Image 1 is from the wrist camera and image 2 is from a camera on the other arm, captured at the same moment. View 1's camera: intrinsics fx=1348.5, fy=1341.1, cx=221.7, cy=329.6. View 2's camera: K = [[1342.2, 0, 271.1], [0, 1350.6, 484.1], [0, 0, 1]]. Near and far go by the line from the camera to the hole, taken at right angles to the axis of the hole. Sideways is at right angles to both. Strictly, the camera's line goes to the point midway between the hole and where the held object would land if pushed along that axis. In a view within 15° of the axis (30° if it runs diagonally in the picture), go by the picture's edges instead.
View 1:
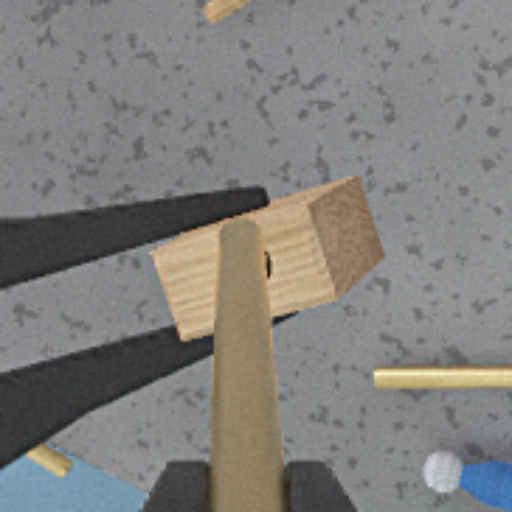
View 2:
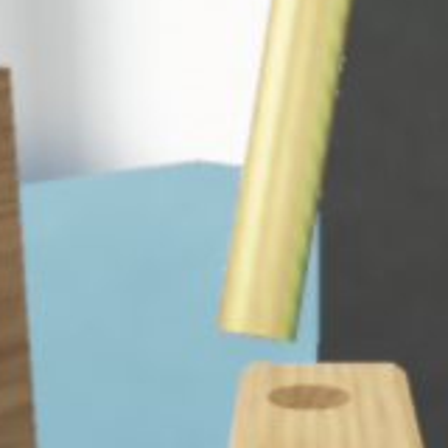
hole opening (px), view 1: (249, 265)
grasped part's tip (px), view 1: (240, 239)
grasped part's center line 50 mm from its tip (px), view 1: (242, 314)
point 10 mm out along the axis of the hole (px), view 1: (233, 275)
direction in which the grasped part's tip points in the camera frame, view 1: [0.01, -0.31, 0.95]
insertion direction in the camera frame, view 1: [0.33, -0.25, 0.91]
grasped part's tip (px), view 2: (256, 335)
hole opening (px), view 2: (308, 396)
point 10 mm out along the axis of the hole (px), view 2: (309, 311)
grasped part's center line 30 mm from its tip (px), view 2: (298, 72)
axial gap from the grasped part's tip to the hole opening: 6.5 mm
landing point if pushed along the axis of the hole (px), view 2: (256, 390)
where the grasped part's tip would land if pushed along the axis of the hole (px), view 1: (250, 234)

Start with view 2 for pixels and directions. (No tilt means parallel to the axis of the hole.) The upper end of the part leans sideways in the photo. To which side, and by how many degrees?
Right, 9°

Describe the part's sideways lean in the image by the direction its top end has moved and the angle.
Right, 9°

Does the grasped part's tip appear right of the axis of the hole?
no

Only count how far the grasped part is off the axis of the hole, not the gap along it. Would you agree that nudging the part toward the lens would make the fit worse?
No

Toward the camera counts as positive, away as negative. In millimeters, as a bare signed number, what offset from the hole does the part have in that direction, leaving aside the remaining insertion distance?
-2.6

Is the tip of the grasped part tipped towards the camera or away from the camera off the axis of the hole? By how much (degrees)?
towards, 17°

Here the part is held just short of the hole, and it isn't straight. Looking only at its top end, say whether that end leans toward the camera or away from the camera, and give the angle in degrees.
Away from the camera, 17°
